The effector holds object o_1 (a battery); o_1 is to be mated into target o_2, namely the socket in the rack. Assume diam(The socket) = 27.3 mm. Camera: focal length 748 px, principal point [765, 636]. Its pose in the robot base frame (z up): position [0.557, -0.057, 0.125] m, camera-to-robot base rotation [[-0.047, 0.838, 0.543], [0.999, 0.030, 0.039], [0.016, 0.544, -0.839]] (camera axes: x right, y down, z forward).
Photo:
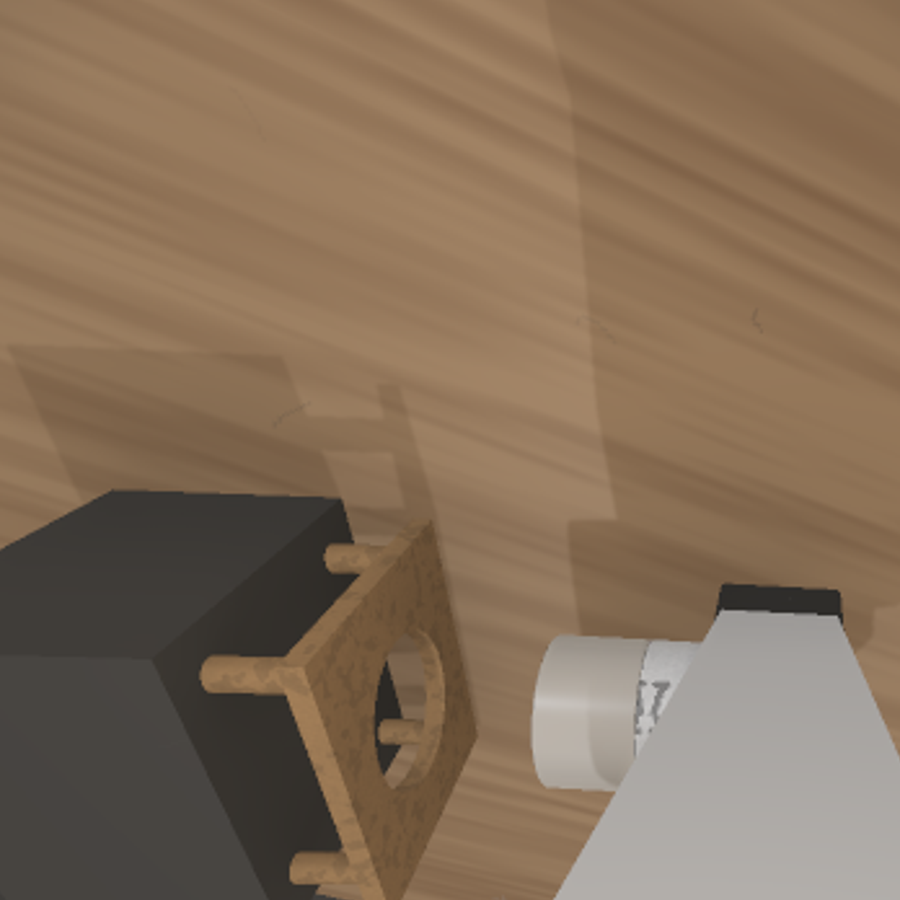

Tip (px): [555, 710]
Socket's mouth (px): [413, 710]
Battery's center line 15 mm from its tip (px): [642, 715]
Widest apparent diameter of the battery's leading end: 153 px
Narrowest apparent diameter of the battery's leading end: 44 px
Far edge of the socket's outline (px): [444, 710]
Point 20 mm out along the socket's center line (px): [532, 713]
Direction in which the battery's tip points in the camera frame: [-1.00, -0.06, 0.02]
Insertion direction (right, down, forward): [-1.00, -0.03, -0.04]
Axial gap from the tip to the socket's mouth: 24 mm
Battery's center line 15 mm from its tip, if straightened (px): [643, 712]
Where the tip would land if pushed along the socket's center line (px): [415, 706]
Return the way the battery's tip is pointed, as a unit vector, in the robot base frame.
[0.01, -1.00, -0.06]
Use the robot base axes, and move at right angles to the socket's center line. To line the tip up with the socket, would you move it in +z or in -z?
+z
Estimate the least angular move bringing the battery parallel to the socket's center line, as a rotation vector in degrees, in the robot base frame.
[-3, 0, -1]
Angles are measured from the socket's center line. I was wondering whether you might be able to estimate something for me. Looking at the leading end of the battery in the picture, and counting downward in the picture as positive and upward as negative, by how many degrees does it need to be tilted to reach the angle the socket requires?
+2°
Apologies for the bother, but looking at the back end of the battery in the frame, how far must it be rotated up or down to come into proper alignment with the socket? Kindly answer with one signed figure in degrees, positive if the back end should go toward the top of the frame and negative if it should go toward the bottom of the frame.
+2°
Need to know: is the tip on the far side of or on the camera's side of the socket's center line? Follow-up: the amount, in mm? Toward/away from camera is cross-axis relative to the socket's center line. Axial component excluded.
Far side, 1 mm
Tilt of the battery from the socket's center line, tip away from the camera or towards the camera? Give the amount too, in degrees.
Away, 3°
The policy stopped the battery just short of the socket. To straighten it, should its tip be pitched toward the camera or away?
Its tip should be pitched toward the camera.
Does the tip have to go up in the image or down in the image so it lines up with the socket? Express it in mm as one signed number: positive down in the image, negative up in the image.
1
